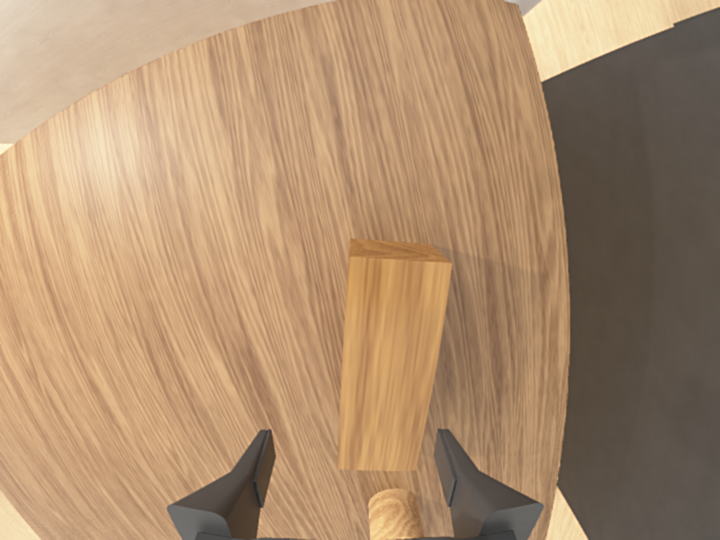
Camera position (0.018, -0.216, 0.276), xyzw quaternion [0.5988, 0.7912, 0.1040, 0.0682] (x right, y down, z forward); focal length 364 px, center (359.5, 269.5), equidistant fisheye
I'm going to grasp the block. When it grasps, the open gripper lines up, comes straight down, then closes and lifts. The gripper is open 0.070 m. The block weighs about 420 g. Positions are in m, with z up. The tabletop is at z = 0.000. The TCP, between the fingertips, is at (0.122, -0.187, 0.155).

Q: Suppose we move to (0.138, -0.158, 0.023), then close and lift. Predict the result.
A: It's held firmly, and lifts cleanly.

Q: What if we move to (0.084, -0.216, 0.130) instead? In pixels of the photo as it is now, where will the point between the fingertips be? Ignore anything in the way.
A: (313, 329)

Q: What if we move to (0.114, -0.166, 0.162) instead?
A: (408, 453)

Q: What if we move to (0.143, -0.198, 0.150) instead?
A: (320, 464)

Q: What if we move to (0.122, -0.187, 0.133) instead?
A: (354, 415)
